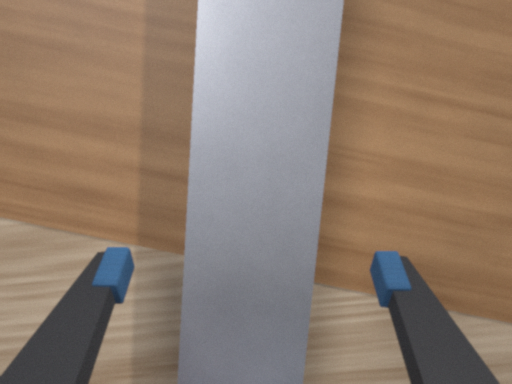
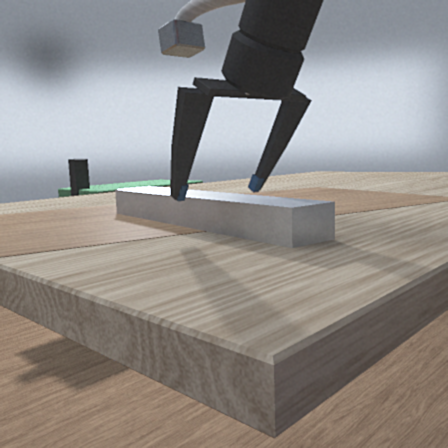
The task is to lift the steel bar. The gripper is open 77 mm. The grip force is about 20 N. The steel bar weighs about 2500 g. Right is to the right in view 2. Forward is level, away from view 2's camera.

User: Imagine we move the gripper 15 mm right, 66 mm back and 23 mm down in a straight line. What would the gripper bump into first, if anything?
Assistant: The steel bar
